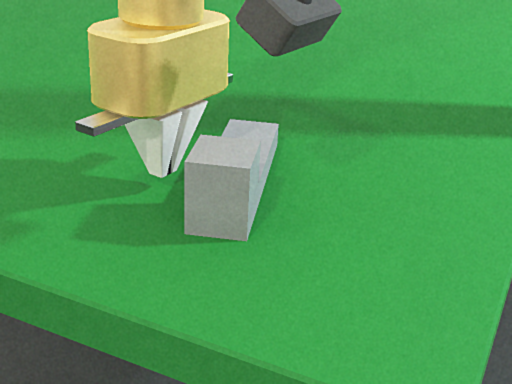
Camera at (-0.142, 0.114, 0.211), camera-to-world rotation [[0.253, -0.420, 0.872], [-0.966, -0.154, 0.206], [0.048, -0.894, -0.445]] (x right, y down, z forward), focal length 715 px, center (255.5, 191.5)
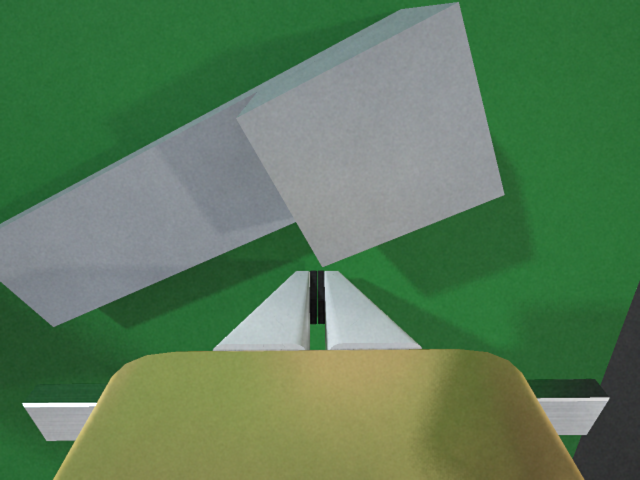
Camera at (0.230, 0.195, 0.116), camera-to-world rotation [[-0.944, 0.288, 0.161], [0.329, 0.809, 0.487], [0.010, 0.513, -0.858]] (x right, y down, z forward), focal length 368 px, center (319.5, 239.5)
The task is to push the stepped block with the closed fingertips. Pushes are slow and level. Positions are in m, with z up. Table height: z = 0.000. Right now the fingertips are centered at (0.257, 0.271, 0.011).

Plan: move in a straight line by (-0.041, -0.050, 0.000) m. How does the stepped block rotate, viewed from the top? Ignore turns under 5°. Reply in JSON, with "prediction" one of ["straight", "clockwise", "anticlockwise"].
{"prediction": "anticlockwise"}

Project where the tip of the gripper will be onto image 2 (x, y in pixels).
(397, 105)

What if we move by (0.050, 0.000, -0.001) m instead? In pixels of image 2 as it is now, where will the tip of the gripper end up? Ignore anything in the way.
(194, 315)

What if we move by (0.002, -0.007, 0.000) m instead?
(304, 268)

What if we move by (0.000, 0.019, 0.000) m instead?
(333, 319)

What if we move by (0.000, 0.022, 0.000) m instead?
(336, 325)
